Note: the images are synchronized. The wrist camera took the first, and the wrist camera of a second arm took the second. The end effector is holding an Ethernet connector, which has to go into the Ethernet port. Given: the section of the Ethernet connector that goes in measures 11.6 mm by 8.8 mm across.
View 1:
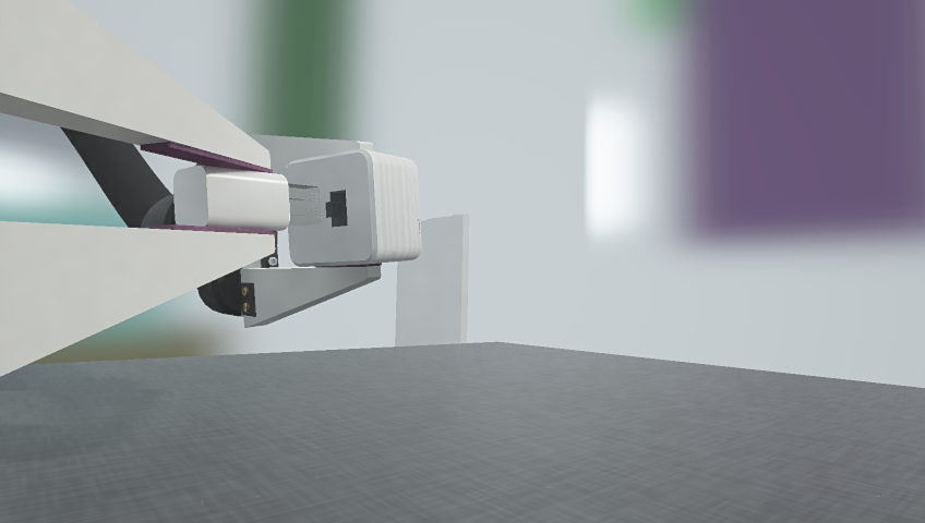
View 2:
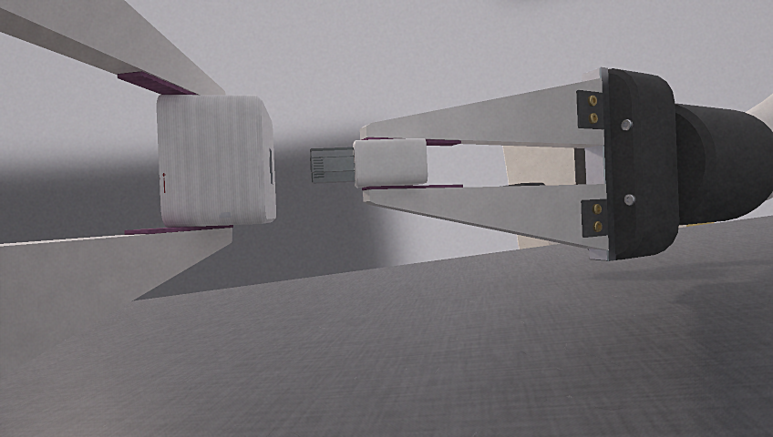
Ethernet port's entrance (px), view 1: [338, 208]
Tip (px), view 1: [313, 206]
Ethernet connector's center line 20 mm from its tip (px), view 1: [258, 203]
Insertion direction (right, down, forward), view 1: [0.47, -0.05, 0.88]
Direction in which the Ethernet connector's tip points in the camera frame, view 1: [0.53, -0.04, 0.84]
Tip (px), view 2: [311, 166]
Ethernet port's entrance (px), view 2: [271, 166]
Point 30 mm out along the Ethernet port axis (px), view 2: [358, 164]
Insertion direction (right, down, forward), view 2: [-0.99, 0.04, -0.16]
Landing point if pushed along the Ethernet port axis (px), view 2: [271, 167]
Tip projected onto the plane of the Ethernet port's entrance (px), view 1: [342, 208]
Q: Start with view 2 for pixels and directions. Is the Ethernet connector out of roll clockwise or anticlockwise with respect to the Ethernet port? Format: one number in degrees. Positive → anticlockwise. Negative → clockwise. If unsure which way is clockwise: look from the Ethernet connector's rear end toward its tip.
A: 0
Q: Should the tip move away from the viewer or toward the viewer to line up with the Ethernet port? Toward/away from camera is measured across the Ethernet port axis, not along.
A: Toward
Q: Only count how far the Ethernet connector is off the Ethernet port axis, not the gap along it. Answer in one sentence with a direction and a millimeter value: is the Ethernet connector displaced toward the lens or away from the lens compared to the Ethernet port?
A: It is displaced 1.8 mm away from the lens.
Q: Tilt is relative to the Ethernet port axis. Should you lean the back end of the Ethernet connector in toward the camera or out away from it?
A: away
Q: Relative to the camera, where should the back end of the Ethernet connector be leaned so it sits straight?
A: Away from the camera
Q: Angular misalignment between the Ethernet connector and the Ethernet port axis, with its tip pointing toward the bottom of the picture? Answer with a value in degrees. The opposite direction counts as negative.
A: 1
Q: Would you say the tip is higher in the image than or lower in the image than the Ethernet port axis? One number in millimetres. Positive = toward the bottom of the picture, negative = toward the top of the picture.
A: 0.3
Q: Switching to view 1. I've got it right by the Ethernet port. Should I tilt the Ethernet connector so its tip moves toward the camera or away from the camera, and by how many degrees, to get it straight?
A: Tip away from the camera, 4°
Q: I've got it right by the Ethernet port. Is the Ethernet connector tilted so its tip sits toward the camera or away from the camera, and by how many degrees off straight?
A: Tip toward the camera, 4°
